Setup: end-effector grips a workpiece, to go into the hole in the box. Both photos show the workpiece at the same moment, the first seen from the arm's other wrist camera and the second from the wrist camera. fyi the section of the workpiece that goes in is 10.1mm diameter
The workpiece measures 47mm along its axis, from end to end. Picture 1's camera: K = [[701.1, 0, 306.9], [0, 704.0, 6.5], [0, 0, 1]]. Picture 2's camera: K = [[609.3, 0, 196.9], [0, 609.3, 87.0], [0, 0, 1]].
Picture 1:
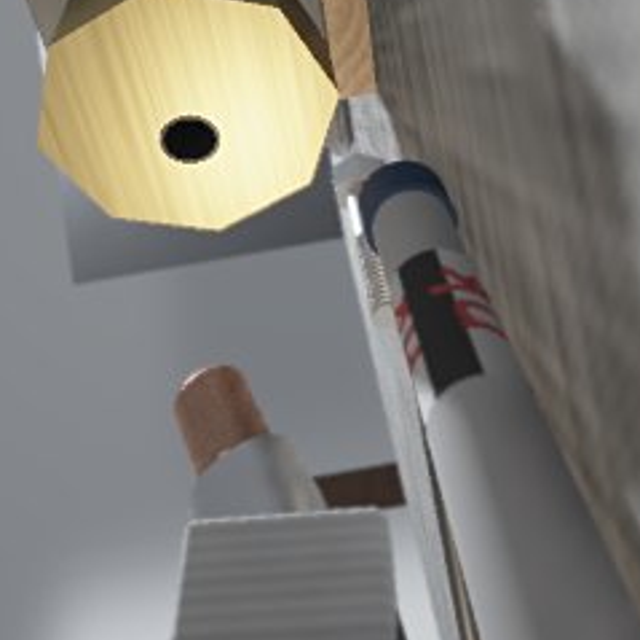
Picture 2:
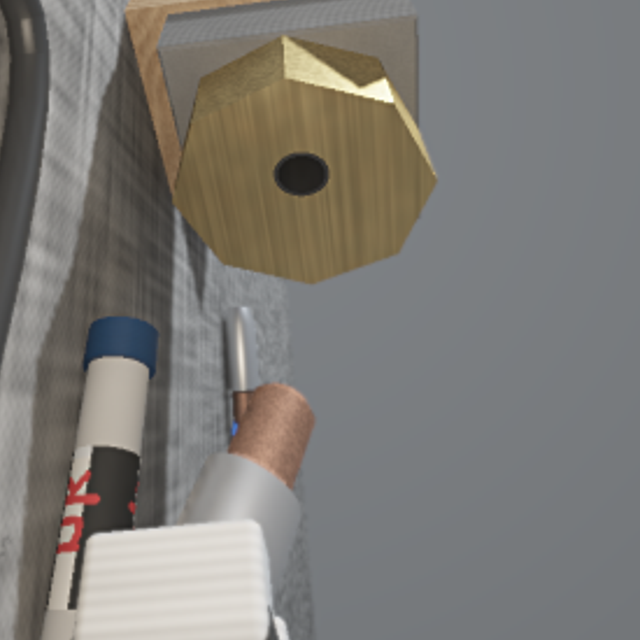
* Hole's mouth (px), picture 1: [190, 139]
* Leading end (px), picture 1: [205, 386]
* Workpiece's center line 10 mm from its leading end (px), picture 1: [232, 450]
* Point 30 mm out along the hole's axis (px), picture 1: [181, 254]
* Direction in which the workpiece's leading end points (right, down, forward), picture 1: [-0.46, -0.38, 0.80]
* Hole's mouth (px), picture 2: [301, 174]
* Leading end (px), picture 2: [286, 399]
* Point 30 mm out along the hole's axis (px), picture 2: [309, 273]
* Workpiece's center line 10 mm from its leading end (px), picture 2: [262, 460]
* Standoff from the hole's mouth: 54.7 mm
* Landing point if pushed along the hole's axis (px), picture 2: [279, 178]
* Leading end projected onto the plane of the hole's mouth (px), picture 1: [214, 134]

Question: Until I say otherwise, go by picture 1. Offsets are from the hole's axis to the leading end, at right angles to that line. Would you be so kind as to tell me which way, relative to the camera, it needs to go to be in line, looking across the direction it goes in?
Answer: Away from the camera

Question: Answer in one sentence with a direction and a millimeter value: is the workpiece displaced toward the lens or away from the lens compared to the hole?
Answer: It is displaced 1.7 mm toward the lens.

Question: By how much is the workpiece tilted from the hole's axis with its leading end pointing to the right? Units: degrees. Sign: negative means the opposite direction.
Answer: -21

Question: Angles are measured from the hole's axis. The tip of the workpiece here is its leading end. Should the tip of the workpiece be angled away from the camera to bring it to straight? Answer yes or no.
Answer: no

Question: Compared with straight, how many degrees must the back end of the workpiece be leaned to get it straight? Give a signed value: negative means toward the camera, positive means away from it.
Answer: +6°

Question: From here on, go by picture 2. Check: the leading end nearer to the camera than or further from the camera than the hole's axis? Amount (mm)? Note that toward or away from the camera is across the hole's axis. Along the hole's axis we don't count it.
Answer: 0.8 mm further
